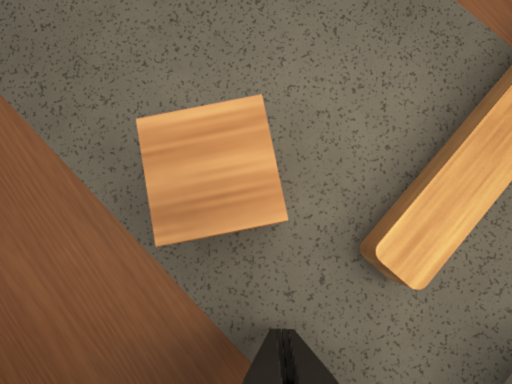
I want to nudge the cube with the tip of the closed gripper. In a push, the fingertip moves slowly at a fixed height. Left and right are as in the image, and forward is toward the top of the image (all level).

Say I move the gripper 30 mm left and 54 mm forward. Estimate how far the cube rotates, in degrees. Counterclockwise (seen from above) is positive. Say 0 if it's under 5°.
-14

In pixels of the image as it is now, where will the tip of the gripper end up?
[216, 214]
